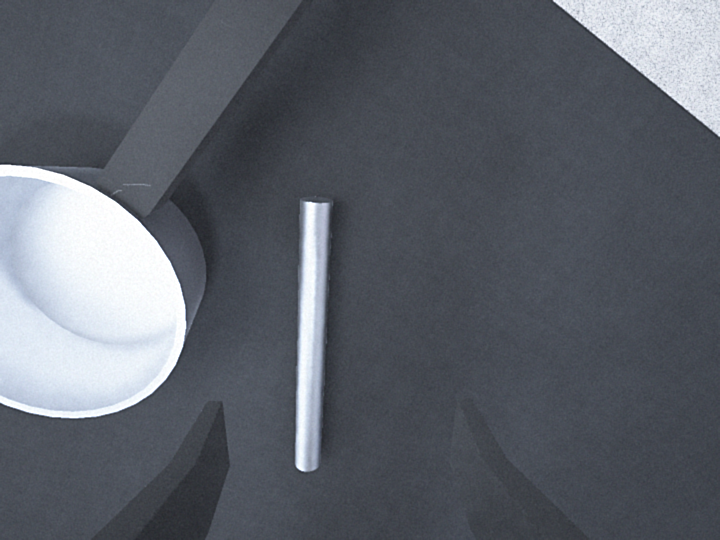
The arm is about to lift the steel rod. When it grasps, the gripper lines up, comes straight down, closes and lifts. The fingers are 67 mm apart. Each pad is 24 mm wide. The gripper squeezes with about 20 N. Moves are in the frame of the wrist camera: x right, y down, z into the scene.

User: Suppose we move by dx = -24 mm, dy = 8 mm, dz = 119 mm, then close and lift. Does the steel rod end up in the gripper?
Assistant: Yes

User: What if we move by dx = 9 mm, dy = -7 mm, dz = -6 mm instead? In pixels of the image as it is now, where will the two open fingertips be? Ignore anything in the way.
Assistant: [251, 419] and [489, 417]

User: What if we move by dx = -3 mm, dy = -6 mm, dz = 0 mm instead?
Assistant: [215, 415] and [442, 412]
